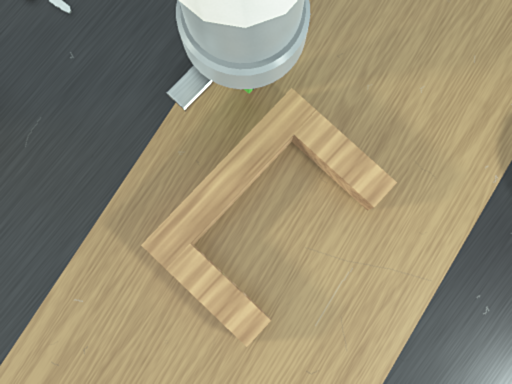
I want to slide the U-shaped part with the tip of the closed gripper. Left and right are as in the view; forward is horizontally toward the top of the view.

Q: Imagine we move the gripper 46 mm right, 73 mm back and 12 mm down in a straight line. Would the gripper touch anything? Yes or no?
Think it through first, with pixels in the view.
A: Path of the gripper's tip: [246, 83] to [310, 185]
Height above the table: 10 mm to -1 mm
After 21 mm, a finger hits the U-shaped part at [269, 111].
Answer: Yes
